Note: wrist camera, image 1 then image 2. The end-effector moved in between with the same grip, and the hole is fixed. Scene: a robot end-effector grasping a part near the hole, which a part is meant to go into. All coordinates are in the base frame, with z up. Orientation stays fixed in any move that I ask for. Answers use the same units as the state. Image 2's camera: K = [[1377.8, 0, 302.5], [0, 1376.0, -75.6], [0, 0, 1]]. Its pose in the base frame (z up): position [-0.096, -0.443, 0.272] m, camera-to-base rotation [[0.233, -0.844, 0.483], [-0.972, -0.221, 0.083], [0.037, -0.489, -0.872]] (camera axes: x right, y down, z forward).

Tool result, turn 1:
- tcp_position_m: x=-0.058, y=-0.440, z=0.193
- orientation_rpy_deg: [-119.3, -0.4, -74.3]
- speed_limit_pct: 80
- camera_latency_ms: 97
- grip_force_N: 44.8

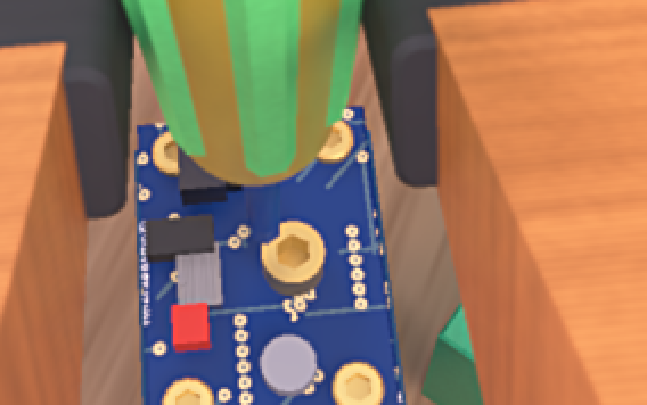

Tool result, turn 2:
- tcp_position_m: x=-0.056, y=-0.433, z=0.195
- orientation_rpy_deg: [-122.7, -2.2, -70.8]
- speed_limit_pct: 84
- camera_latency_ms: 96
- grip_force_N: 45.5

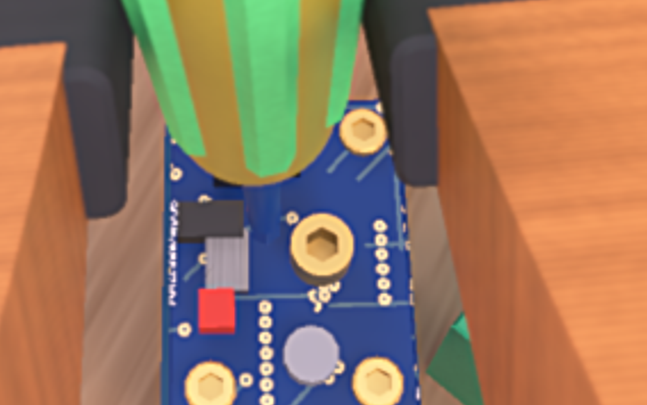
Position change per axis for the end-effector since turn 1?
x=0.002, y=0.007, z=0.002
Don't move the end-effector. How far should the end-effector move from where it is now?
x=0.000, y=0.000, z=0.000
